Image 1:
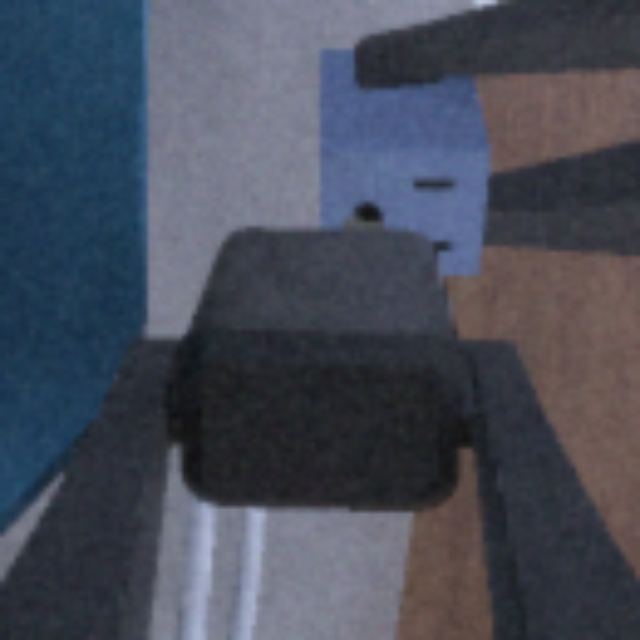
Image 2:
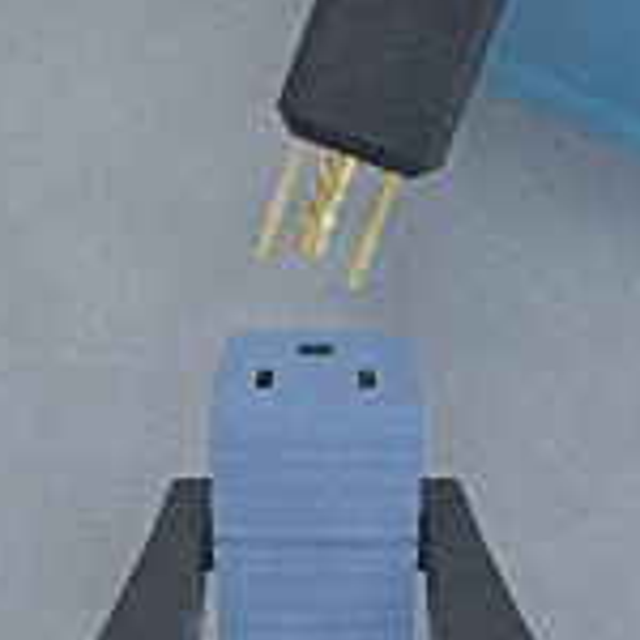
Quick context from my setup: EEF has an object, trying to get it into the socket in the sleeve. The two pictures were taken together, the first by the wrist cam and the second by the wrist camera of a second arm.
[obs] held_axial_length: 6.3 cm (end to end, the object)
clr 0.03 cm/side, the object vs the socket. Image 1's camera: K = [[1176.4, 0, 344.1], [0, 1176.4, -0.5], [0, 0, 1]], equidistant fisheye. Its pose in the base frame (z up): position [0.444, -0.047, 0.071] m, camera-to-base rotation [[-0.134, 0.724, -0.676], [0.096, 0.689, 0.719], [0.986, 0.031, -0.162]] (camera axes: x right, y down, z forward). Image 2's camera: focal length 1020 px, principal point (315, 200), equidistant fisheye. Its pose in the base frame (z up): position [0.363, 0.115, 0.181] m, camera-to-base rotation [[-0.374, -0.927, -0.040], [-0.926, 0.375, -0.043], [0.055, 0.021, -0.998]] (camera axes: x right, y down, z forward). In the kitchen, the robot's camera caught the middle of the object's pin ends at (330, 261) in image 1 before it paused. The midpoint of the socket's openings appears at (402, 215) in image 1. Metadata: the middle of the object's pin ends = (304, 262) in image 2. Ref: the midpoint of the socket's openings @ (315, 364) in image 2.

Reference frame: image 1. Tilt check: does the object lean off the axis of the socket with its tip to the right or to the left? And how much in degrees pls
0°
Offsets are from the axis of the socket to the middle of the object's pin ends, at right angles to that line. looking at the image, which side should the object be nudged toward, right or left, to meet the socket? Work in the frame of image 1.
right
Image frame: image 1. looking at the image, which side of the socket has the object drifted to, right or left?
left
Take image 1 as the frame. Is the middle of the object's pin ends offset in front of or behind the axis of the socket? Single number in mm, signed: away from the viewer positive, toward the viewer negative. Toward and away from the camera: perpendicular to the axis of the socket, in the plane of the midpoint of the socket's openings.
1
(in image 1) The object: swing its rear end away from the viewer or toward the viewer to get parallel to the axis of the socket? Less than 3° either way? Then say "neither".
Away
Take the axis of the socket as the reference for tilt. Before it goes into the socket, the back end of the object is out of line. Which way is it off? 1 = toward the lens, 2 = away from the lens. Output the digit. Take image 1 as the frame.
1
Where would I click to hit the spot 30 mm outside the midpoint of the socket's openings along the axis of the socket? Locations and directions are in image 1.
(412, 334)
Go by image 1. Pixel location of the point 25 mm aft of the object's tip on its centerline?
(327, 315)
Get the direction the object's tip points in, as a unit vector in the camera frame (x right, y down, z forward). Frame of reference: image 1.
[0.01, -0.08, 1.00]
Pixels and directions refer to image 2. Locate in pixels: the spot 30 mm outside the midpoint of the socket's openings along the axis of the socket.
(315, 134)
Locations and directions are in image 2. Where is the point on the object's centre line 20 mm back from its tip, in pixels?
(355, 127)
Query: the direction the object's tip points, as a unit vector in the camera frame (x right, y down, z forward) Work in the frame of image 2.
[-0.35, 0.92, 0.16]
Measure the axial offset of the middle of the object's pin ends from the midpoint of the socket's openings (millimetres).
11 mm
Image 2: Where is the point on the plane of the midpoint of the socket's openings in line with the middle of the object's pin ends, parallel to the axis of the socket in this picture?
(305, 335)
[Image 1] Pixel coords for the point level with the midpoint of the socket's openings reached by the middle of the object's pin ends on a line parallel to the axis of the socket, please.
(330, 222)
